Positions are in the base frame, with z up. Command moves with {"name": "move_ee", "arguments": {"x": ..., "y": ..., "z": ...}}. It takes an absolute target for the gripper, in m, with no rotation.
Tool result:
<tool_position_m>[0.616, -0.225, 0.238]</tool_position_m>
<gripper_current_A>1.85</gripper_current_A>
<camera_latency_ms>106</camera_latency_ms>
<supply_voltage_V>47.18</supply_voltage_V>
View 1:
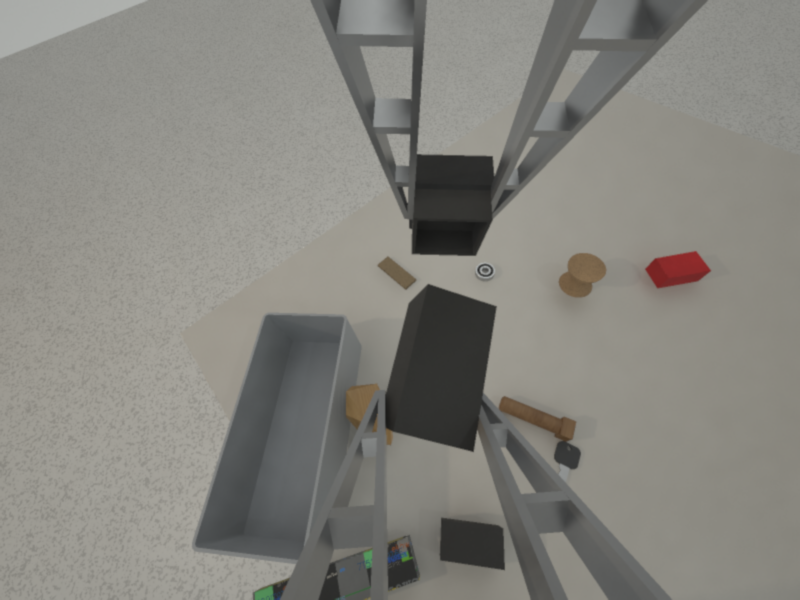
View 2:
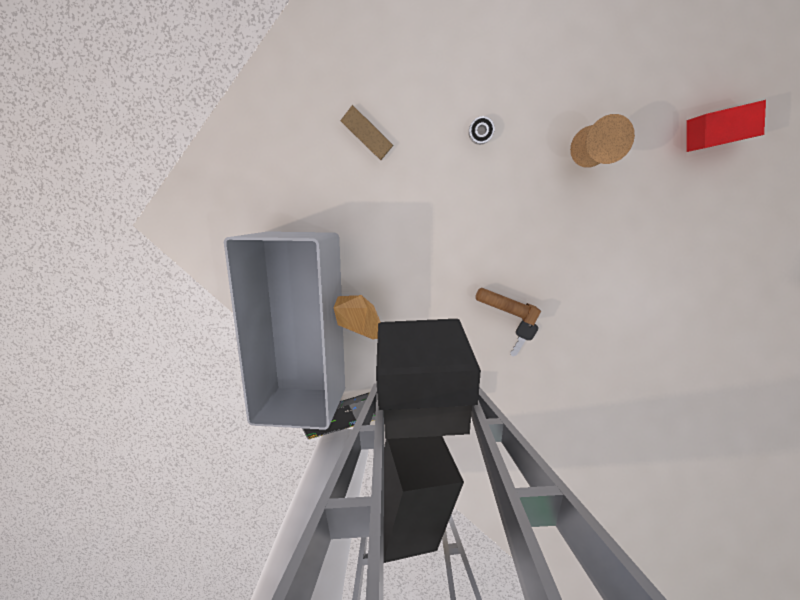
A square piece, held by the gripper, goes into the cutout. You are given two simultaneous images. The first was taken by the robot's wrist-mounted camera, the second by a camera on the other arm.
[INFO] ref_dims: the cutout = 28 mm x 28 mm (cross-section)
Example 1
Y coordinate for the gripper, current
-0.225
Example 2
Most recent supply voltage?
47.18 V
